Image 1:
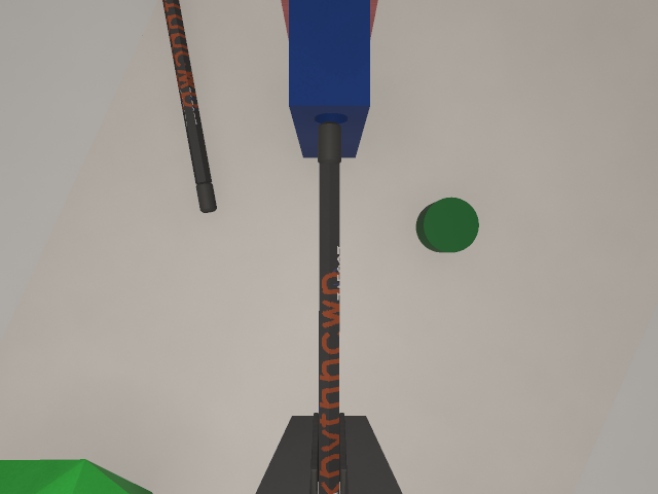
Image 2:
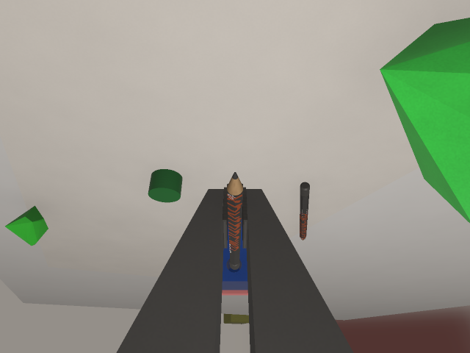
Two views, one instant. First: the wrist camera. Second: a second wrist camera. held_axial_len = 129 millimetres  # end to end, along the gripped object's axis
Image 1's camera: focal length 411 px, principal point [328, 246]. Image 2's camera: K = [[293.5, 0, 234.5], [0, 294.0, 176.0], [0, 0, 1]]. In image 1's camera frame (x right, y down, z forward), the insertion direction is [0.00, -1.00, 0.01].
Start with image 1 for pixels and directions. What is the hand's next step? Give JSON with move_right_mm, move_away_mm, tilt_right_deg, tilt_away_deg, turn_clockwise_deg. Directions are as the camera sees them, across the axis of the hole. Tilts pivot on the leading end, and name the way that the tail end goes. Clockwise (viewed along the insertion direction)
{"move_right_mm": 0.5, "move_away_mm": 0.8, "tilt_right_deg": 0, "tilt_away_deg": 0, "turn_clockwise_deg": 0}
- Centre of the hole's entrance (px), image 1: [331, 118]
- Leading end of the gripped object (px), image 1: [329, 124]
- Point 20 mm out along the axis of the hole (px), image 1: [331, 182]
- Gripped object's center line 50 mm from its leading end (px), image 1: [329, 283]
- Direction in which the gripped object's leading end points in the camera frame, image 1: [0.00, -1.00, 0.01]
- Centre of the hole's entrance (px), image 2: [234, 264]
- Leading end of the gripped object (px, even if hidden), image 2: [234, 264]
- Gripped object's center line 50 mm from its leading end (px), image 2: [234, 243]
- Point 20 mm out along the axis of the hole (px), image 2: [233, 257]
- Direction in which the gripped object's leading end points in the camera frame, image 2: [0.00, 0.51, 0.86]
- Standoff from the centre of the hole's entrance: 2 mm
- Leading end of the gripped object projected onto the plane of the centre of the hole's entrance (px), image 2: [234, 265]
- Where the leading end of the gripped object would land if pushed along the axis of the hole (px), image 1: [329, 118]

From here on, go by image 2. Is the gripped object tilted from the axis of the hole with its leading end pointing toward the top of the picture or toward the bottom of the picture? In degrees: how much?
0°
